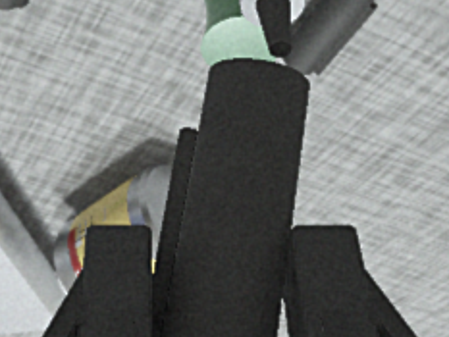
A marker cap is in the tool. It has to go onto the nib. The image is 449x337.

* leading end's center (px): [259, 76]
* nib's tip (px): [280, 50]
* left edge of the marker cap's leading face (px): [209, 71]
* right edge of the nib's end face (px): [291, 48]
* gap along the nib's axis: 5 mm
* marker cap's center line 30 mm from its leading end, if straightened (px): [284, 270]
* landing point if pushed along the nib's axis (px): [256, 53]
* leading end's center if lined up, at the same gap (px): [284, 73]
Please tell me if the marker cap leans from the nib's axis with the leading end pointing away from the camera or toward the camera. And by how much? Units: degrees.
toward, 23°
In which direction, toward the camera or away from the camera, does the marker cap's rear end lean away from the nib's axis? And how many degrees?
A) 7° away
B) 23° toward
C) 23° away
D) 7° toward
C
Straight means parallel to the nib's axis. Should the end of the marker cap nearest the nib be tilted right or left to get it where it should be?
left
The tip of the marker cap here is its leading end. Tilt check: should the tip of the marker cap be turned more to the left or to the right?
left
